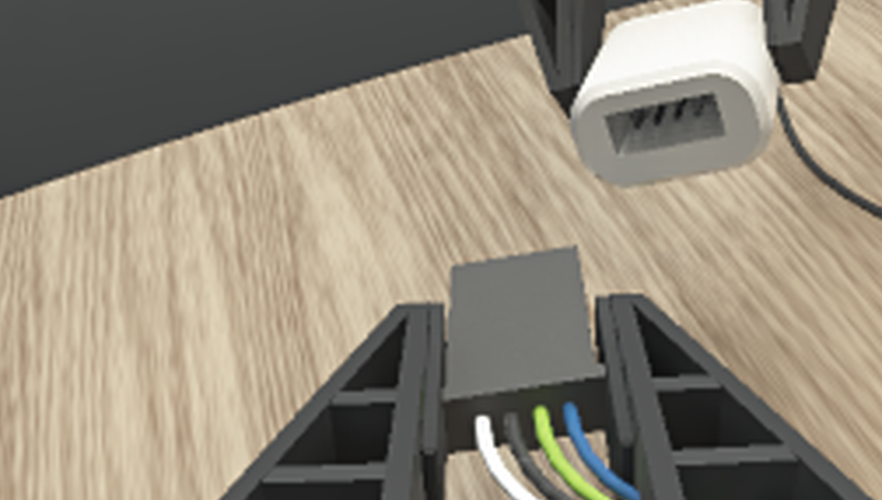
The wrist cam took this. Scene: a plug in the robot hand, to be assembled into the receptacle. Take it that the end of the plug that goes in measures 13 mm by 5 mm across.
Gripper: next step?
Tilt the plug's tail end 13° left and 10° away from the camera, pivoting on its tip. Roll it 9° counterclockwise, as seen from its tail end. Shift the plug 8.7 mm right and 7.7 mm towards the camera. Then slide it straight in.
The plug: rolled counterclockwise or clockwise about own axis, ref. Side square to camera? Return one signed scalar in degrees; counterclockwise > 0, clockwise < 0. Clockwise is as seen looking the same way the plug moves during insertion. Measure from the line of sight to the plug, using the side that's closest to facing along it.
7
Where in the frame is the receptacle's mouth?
[664, 125]
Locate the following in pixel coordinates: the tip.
[518, 275]
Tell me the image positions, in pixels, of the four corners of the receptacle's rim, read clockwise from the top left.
[603, 115], [714, 92], [726, 135], [617, 157]
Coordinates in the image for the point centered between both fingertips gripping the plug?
[521, 338]
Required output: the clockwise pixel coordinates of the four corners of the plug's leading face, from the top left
[450, 264], [577, 243], [584, 286], [460, 306]
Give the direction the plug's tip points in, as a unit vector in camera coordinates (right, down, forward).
[-0.02, -0.50, 0.87]
